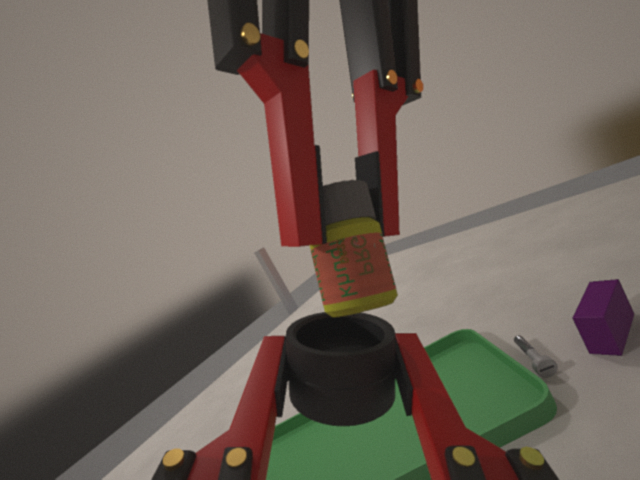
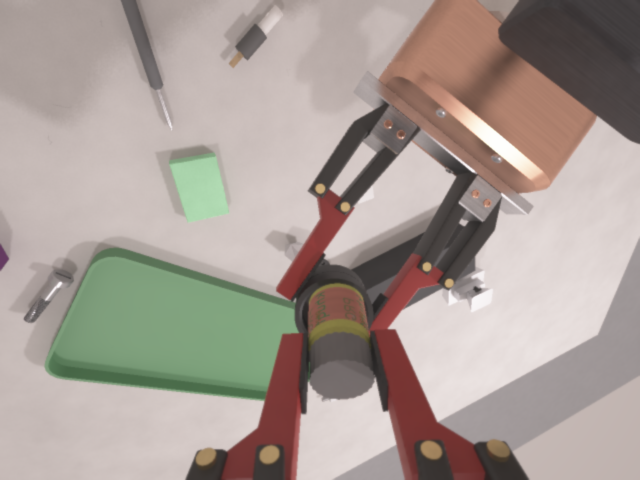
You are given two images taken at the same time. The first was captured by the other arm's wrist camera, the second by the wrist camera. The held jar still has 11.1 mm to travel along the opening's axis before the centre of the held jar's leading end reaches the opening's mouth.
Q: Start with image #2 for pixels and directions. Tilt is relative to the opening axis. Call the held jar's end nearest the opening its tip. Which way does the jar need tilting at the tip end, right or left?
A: Left
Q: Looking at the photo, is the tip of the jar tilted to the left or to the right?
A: To the right.
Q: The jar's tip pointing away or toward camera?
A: toward
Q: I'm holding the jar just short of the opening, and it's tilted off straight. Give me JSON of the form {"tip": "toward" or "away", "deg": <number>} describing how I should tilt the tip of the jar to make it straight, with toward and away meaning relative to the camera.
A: {"tip": "away", "deg": 20}
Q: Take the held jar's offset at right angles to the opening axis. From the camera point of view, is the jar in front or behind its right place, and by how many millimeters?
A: In front, 12.2 mm
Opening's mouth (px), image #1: [339, 329]
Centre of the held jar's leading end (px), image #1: [362, 309]
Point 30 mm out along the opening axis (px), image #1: [337, 247]
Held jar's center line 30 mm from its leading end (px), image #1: [340, 220]
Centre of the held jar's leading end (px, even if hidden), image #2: [335, 301]
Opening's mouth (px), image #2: [333, 316]
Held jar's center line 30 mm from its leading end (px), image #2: [340, 357]
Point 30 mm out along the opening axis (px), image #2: [338, 349]
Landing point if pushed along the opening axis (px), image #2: [334, 292]
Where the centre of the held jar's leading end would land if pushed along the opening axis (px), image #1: [362, 341]
